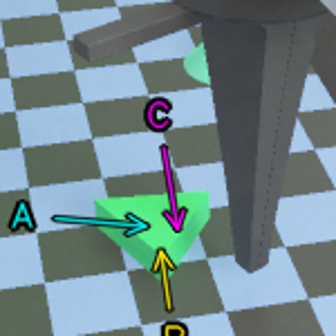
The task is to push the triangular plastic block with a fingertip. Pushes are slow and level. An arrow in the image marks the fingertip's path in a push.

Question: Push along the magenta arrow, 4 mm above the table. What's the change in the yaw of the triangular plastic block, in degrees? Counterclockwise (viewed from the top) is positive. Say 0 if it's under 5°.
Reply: -34

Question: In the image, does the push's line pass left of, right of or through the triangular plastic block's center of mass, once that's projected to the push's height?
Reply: Right of it

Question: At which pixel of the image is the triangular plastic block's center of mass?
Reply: [156, 228]

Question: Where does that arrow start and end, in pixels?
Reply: From [163, 147] to [177, 229]
